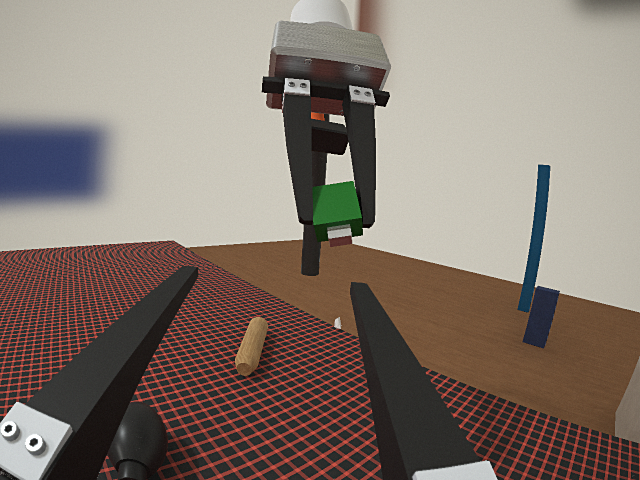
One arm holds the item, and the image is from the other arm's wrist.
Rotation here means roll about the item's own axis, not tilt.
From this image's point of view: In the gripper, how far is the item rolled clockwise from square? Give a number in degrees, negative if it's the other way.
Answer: -18
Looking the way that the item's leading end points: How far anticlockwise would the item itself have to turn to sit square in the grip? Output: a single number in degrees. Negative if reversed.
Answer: 18
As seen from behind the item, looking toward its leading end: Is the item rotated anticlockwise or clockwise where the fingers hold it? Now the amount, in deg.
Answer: 18 deg clockwise
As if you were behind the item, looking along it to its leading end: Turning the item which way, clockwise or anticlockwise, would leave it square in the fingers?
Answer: Anticlockwise
